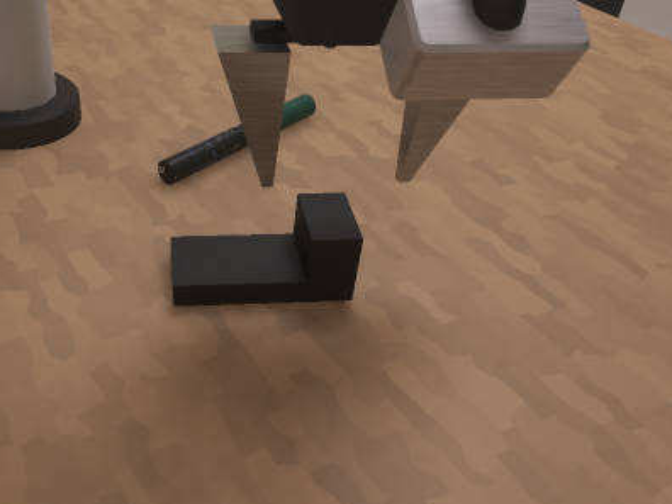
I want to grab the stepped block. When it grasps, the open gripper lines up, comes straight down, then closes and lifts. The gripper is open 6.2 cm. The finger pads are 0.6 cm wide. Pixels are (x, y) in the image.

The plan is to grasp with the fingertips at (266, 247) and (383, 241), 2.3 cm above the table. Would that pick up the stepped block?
Yes
